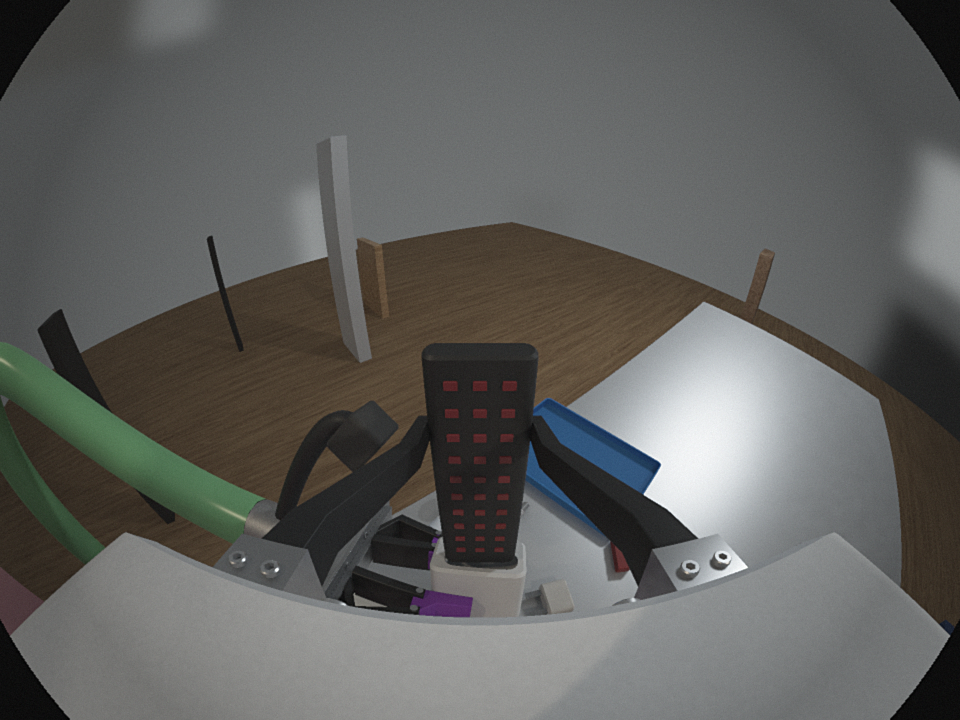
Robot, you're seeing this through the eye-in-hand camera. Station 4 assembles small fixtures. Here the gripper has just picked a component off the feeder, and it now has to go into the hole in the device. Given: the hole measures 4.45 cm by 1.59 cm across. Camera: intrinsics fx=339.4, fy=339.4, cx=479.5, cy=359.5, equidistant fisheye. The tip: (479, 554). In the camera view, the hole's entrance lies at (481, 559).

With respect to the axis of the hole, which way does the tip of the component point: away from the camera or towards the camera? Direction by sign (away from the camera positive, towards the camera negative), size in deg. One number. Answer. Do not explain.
18

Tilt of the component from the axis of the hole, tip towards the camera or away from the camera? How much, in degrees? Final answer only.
18° away

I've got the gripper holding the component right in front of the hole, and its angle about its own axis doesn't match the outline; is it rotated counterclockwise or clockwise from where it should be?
It's rotated 5° counterclockwise from where it should be.

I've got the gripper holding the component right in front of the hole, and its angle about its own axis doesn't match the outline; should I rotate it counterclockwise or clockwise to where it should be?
Rotate it 5° clockwise.

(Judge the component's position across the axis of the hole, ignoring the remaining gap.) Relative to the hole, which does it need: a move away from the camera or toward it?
toward

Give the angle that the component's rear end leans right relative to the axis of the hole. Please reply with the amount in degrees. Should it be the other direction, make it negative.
-1

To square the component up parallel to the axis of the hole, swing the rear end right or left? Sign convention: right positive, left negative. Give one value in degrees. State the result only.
1

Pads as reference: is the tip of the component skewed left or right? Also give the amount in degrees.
0°
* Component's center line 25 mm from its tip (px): (479, 532)
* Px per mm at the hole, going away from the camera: 1.1
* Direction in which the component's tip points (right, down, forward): [0.00, 0.89, 0.45]
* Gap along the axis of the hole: 2.2 mm
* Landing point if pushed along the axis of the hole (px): (479, 557)
